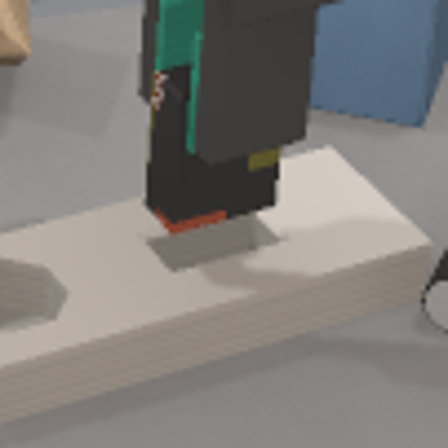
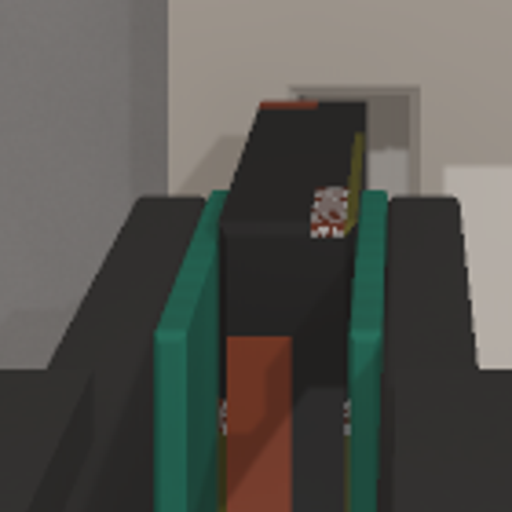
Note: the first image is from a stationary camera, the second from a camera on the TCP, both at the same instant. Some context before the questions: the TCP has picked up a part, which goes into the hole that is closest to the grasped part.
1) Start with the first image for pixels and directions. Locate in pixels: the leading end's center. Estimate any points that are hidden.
[210, 209]
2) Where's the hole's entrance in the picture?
[214, 236]
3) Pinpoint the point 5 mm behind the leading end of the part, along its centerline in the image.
[211, 189]
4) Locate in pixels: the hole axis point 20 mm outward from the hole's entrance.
[220, 156]
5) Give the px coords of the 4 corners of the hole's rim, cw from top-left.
[144, 235], [252, 206], [283, 237], [174, 268]
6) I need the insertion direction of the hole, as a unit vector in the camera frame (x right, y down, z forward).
[-0.07, 0.81, 0.58]
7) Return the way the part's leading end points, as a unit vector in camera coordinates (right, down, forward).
[-0.07, 0.81, 0.58]
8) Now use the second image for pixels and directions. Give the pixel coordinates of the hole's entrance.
[353, 211]
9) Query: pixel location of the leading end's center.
[314, 213]
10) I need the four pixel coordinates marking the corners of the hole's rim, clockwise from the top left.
[297, 97], [409, 97], [409, 325], [297, 325]
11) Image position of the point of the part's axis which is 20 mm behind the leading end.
[299, 299]
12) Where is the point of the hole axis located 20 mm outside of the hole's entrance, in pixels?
[345, 290]
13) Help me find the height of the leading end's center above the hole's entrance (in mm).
10.3
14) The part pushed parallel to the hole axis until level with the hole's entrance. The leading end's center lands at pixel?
[321, 178]
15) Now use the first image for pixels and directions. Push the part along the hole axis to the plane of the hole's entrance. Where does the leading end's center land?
[207, 250]
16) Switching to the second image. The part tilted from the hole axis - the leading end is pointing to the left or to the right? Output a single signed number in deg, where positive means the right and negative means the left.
0
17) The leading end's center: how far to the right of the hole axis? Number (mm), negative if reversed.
-4.2
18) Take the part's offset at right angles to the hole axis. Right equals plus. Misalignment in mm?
-4.2 mm
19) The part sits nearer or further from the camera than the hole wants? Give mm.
Nearer, 3.3 mm.
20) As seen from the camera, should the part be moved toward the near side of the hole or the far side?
far
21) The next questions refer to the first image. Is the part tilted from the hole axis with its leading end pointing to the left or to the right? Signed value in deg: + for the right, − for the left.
0
